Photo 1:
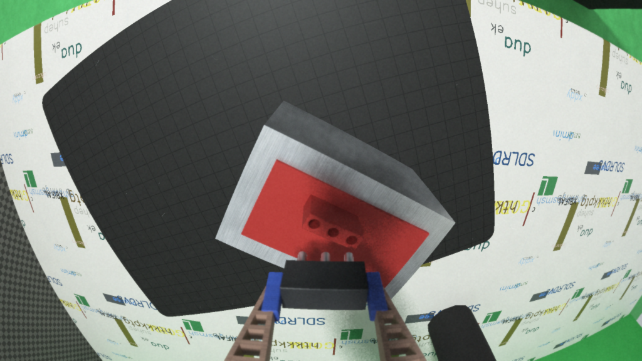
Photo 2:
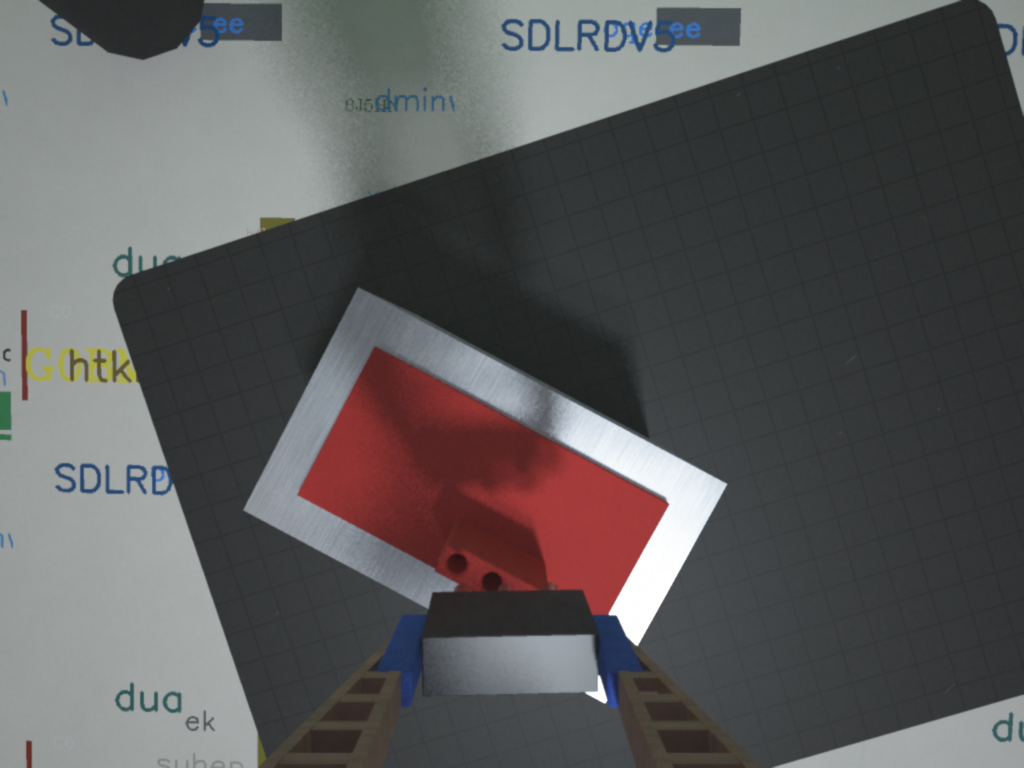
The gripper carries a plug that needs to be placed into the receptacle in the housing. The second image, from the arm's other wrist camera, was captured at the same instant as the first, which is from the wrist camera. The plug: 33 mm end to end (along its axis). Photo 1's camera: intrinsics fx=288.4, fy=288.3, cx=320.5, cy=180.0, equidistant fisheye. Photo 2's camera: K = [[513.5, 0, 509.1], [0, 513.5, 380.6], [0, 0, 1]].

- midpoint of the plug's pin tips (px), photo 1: [325, 255]
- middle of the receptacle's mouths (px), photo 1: [333, 233]
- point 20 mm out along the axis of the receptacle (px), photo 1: [335, 255]
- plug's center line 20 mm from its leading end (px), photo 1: [324, 280]
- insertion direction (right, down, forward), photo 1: [-0.02, -0.40, 0.92]
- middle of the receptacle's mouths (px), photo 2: [491, 583]
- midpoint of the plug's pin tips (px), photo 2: [506, 591]
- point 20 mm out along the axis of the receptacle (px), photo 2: [487, 615]
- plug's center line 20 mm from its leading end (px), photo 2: [508, 631]
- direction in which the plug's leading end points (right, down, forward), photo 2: [-0.04, -0.06, 1.00]
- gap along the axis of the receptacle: 14.6 mm
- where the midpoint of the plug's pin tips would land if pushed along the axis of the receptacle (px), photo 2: [507, 569]
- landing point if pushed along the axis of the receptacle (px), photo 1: [324, 239]

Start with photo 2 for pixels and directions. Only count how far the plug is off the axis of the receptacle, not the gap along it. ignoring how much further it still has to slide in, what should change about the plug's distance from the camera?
make it farther

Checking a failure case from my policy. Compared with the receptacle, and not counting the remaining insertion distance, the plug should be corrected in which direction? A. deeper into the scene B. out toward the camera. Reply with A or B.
A

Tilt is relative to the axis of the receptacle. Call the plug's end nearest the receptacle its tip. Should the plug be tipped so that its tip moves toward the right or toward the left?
Its tip should move toward the right.

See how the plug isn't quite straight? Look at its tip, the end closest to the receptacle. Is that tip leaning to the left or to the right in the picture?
Left

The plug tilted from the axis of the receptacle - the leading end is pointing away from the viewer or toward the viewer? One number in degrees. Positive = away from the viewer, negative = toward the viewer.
-1

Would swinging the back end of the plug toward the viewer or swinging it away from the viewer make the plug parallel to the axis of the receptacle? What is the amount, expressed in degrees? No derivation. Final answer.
1° toward

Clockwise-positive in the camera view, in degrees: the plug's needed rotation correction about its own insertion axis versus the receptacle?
28°

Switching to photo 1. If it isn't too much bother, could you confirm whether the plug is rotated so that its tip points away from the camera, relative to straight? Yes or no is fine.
Yes

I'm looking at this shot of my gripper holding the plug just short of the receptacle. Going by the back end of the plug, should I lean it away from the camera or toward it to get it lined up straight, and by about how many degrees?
Away from the camera, 2°
